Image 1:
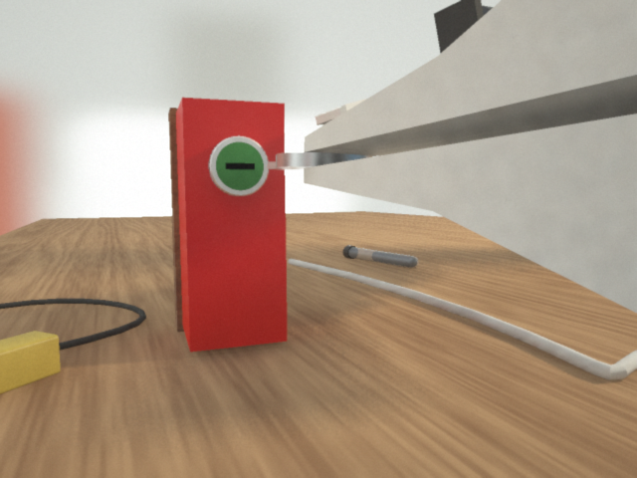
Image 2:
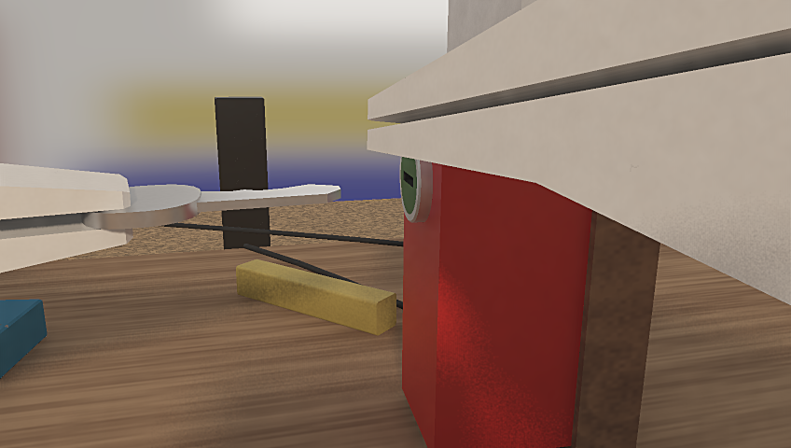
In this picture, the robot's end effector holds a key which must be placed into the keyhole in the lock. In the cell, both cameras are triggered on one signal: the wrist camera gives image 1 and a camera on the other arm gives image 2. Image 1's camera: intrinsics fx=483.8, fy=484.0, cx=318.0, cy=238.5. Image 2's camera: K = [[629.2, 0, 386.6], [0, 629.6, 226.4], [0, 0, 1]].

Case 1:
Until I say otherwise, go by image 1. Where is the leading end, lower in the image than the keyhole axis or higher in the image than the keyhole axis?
Lower
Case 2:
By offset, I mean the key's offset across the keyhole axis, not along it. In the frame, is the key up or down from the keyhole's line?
It's down from the line in the frame.
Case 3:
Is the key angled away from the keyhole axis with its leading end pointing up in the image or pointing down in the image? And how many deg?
2° up
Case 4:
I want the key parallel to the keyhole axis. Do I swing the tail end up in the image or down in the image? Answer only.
Up
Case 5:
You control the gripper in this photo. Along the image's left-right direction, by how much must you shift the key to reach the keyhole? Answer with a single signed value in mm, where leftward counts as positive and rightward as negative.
+7.7 mm
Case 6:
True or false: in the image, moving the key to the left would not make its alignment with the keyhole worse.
True
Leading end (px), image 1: (277, 166)
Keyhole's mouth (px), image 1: (240, 166)
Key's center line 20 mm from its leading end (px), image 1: (300, 164)
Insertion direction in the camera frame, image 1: [-0.34, -0.09, 0.94]
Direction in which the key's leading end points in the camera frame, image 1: [-0.36, -0.12, 0.92]
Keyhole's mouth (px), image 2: (408, 178)
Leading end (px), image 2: (339, 191)
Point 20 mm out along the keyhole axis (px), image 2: (313, 181)
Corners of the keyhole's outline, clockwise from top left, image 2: (403, 170), (413, 177), (413, 187), (403, 179)
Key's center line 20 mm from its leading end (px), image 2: (234, 198)
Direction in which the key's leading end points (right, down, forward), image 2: [0.98, -0.08, 0.21]
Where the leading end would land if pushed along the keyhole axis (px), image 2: (417, 189)
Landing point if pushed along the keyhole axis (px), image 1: (264, 169)
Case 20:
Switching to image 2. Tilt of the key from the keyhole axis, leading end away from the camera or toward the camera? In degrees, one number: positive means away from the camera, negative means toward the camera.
1
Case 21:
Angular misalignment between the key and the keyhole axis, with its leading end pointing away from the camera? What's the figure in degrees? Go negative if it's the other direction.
1
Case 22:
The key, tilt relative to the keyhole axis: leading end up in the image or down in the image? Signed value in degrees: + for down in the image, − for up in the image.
-2
